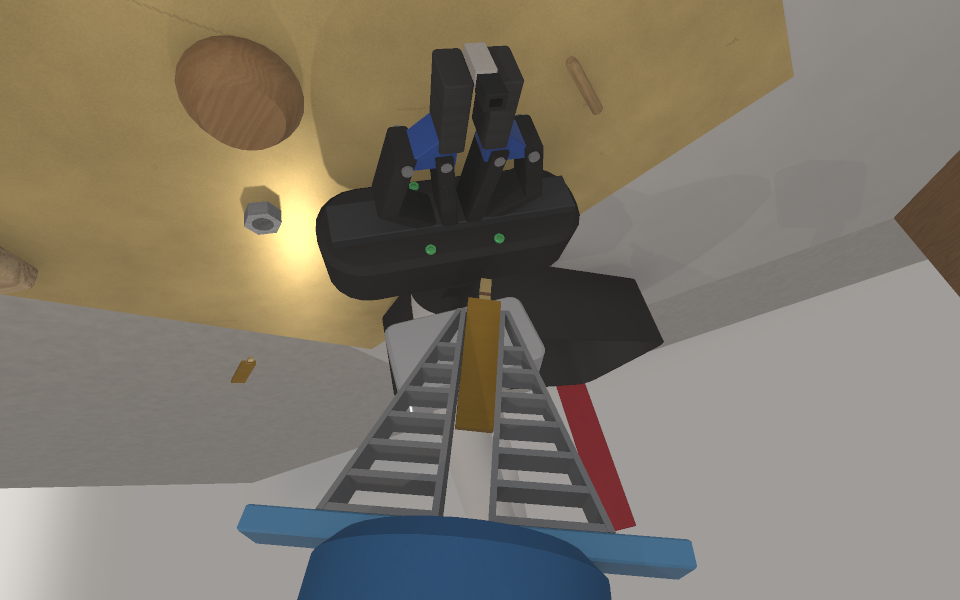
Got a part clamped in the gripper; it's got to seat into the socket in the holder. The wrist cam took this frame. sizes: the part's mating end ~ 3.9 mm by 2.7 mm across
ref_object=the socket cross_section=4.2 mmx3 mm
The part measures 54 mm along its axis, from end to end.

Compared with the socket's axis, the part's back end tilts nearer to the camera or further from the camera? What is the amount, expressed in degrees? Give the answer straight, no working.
Nearer, 10°
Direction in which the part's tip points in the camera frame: [0.07, -0.85, 0.51]
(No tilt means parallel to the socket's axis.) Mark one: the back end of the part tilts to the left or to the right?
left
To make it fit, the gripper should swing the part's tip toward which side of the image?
Left
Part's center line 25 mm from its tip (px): [481, 342]
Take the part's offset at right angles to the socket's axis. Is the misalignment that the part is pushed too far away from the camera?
Yes
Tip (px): [486, 280]
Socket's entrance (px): [496, 103]
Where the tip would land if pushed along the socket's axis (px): [461, 208]
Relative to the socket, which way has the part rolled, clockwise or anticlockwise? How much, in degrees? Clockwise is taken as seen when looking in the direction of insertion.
0°
